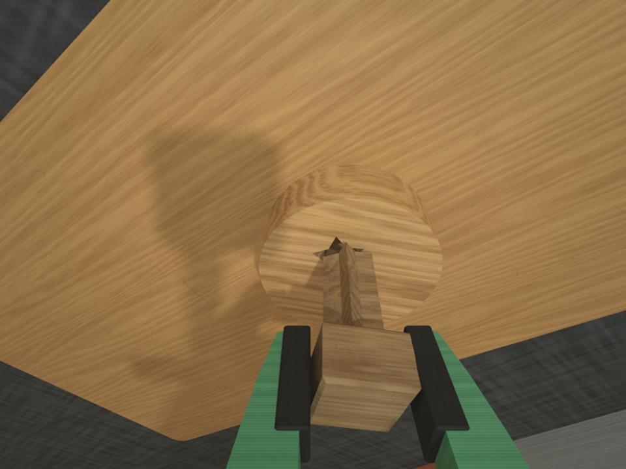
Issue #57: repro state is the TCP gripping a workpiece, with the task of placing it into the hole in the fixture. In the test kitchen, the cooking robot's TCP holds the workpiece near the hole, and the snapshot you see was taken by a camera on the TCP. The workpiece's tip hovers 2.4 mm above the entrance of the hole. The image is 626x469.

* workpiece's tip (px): [347, 260]
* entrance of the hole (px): [338, 257]
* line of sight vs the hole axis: 42.9°
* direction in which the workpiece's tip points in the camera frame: [0.02, -0.63, 0.78]
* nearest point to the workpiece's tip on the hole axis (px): [338, 262]
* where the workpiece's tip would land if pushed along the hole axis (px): [347, 256]

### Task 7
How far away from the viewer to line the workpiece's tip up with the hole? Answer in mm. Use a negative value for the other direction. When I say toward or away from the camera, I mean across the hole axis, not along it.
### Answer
0
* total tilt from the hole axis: 0.2°
